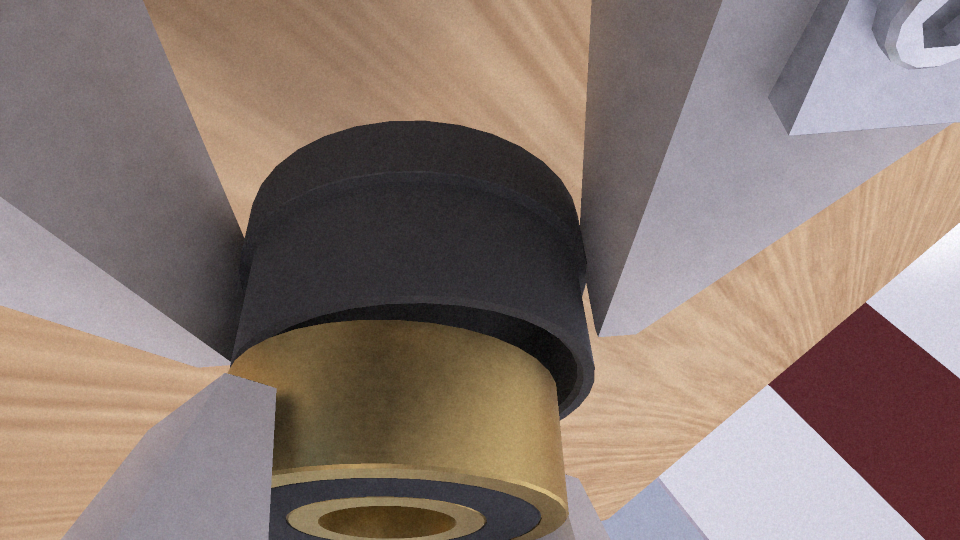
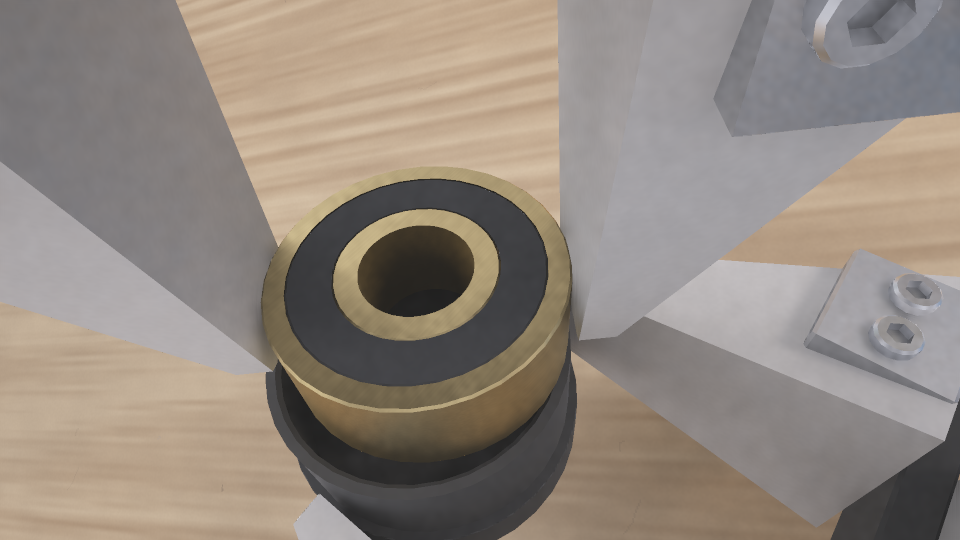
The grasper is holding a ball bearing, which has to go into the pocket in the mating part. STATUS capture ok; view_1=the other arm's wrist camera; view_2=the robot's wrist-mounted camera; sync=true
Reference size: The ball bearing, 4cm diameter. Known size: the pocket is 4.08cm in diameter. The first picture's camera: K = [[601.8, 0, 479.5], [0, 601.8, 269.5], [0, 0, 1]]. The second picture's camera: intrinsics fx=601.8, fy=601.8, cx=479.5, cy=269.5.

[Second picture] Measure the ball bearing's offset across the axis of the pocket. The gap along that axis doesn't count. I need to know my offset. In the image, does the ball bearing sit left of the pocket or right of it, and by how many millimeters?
Right of it, 2.5 mm
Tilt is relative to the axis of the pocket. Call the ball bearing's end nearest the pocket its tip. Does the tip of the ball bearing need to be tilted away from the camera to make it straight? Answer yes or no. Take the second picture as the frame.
yes
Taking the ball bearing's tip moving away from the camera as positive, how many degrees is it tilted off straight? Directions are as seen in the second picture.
-2°
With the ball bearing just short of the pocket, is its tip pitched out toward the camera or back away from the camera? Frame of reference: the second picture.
Out toward the camera
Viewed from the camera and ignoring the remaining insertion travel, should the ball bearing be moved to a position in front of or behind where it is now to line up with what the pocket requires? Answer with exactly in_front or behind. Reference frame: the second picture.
in_front
